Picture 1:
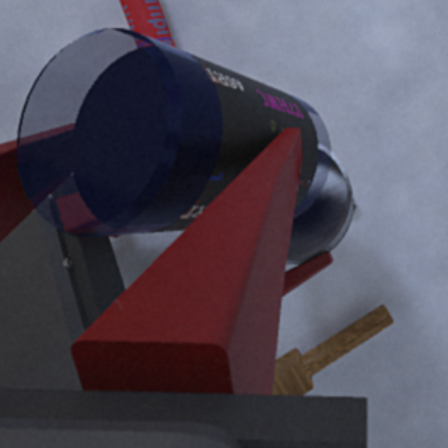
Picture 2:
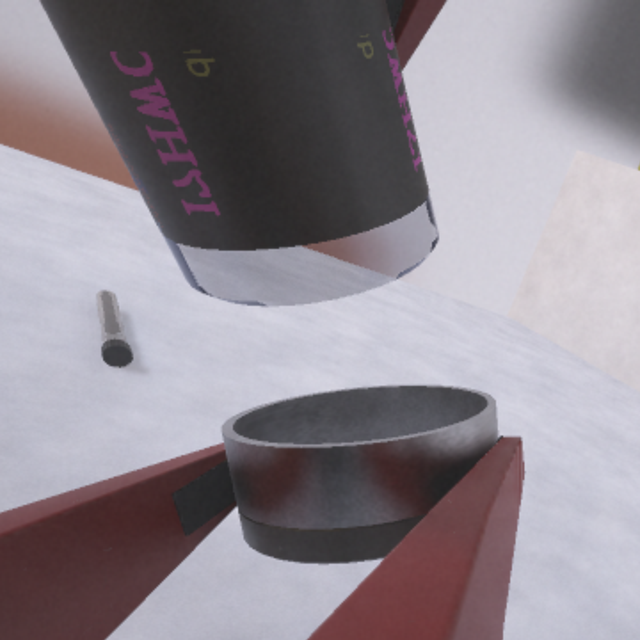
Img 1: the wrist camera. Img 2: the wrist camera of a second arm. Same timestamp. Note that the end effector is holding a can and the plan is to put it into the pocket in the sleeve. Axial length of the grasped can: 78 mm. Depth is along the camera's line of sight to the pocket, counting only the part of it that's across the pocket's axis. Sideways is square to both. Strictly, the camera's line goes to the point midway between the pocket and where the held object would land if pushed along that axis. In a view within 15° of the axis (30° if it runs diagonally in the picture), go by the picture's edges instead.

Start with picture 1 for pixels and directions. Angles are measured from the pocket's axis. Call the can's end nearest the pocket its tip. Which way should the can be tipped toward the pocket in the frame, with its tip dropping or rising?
dropping
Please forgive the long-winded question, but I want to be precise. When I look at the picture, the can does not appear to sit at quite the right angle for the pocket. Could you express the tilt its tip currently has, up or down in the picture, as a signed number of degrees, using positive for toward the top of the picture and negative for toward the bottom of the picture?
+10°
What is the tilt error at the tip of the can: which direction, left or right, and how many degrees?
Right, 20°
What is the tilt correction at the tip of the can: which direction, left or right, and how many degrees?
Left, 20°
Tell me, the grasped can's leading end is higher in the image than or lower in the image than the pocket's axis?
Higher
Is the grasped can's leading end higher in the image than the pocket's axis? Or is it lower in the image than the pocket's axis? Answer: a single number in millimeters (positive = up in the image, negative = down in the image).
9
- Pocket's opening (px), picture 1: (288, 196)
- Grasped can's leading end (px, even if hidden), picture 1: (274, 158)
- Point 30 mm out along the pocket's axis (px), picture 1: (274, 181)
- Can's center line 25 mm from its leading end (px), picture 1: (233, 151)
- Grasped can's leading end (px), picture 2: (322, 257)
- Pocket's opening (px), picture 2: (369, 409)
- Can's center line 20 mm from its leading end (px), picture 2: (287, 159)
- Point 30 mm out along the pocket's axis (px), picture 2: (351, 272)
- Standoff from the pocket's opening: 33 mm
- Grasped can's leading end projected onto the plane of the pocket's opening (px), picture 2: (344, 405)
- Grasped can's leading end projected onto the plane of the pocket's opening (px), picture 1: (290, 177)
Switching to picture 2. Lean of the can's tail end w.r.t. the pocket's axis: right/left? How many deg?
10° left
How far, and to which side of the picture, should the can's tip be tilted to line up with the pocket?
10° to the left
